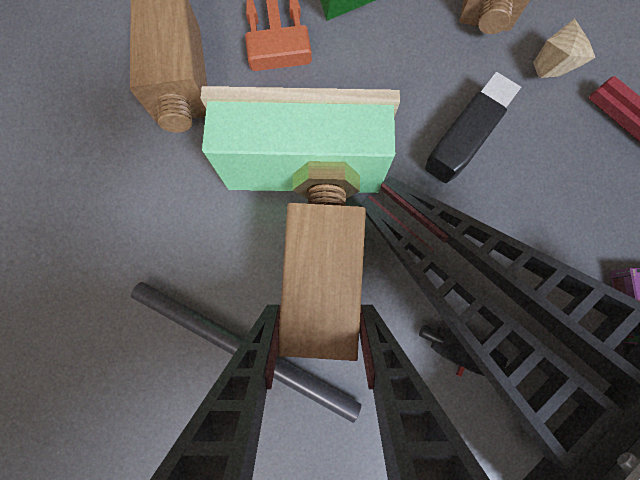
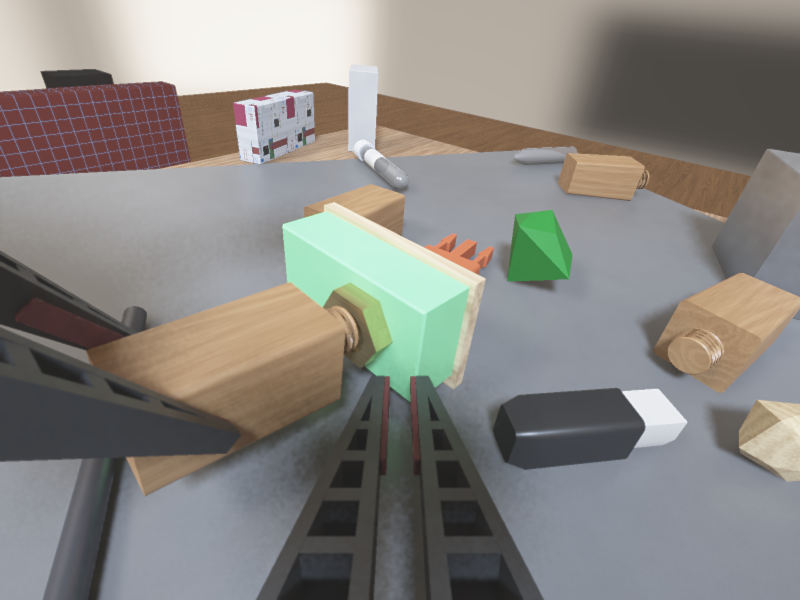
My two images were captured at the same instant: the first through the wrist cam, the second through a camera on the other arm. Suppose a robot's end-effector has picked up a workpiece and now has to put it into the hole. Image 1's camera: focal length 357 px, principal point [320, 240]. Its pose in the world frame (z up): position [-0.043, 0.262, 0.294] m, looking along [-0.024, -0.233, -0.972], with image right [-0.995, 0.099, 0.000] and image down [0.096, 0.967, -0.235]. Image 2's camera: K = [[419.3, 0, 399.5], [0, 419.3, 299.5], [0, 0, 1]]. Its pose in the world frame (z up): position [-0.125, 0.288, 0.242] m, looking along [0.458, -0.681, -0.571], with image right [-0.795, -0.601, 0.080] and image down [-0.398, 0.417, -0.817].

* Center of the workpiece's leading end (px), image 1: [327, 192]
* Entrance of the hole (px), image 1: [326, 190]
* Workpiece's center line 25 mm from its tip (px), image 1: [323, 250]
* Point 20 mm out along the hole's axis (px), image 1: [325, 236]
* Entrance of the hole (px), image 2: [346, 330]
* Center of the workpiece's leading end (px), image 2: [344, 328]
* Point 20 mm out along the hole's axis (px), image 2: [296, 357]
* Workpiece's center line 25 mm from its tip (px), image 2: [275, 356]
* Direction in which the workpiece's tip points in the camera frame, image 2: [0.71, -0.29, 0.64]
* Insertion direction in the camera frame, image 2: [0.69, -0.37, 0.62]
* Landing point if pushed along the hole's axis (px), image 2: [348, 326]
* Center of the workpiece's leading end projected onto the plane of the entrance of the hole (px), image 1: [327, 189]

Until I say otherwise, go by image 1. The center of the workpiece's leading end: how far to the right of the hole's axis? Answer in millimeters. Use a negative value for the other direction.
1

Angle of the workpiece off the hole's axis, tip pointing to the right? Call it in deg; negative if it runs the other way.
2

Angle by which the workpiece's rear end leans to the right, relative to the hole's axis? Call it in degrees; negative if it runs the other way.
-2

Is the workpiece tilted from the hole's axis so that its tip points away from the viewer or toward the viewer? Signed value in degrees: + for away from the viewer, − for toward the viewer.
4

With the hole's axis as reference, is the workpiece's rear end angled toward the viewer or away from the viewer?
Toward

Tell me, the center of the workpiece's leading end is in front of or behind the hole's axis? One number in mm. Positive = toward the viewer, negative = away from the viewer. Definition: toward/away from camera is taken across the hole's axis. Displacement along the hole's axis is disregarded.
2
